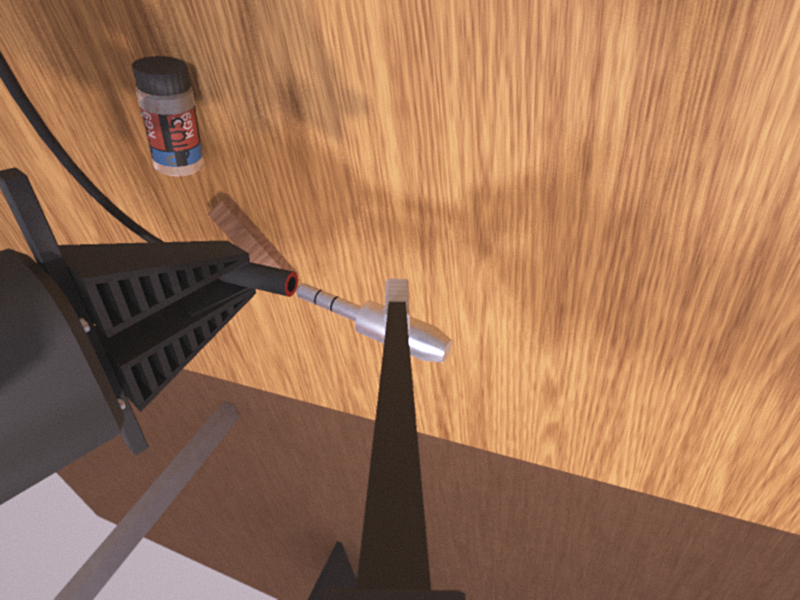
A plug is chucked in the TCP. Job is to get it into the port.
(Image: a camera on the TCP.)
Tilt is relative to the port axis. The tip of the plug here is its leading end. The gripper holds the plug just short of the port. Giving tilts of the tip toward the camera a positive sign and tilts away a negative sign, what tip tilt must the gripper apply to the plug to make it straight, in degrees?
+5°
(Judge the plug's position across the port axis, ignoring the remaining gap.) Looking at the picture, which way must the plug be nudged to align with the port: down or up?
Up
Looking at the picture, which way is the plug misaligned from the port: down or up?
Down
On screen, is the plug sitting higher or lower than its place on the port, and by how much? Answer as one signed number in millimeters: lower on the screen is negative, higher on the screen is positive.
-1 mm
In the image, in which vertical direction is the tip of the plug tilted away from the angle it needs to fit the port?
Up
